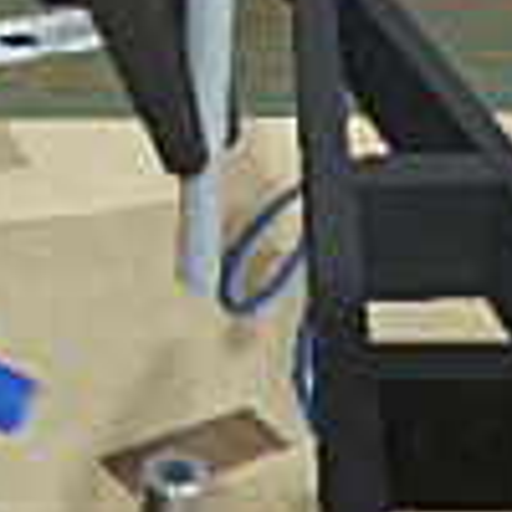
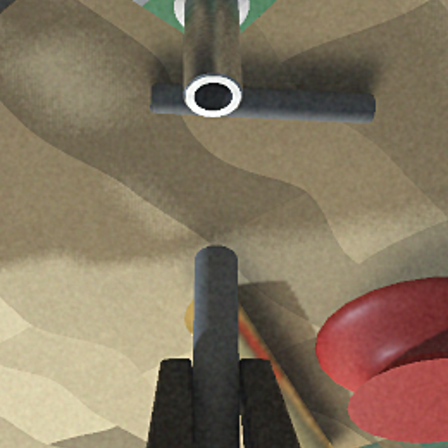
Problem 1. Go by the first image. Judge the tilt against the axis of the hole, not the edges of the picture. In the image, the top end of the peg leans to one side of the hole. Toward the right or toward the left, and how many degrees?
Toward the left, 3.3°
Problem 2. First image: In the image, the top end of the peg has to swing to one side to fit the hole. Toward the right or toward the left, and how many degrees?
Toward the right, 3.3°
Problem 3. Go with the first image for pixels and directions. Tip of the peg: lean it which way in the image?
Left
